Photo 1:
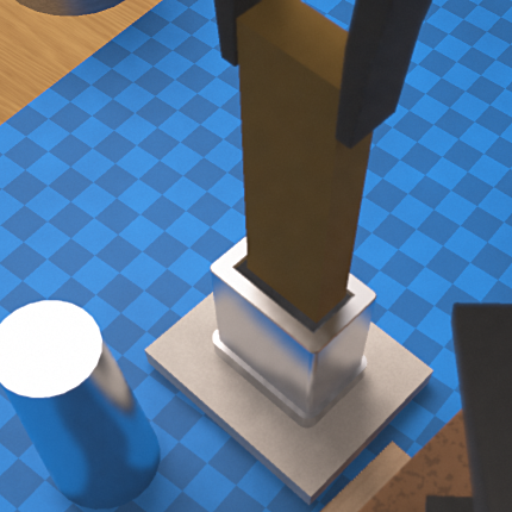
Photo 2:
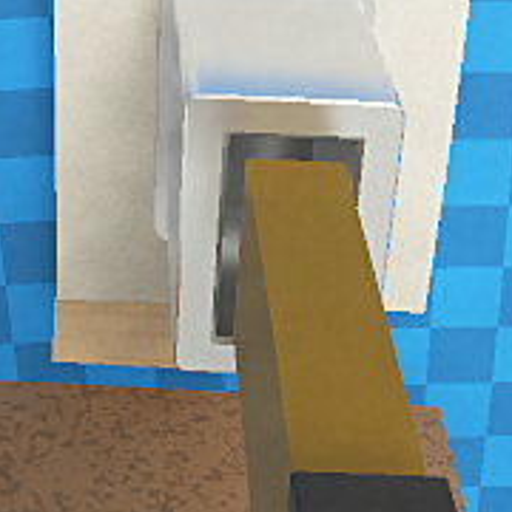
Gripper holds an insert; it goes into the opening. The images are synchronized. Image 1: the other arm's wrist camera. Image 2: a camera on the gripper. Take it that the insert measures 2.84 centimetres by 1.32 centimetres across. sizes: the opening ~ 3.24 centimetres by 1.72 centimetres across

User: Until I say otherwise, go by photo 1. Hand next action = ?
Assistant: It's lined up and straight, so guide it straight in.
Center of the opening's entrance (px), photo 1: (293, 281)
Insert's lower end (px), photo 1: (296, 282)
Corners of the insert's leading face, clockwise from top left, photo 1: (247, 267), (277, 242), (345, 296), (316, 323)
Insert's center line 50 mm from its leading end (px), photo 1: (303, 161)
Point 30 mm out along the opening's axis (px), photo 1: (296, 215)
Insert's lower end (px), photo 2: (287, 251)
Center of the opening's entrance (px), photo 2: (285, 244)
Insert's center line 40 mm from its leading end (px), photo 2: (317, 423)
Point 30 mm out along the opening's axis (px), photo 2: (306, 367)
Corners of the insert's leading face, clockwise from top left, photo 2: (245, 158), (344, 162), (324, 338), (232, 335)
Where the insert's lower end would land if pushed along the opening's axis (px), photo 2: (286, 250)
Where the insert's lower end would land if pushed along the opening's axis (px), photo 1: (296, 282)
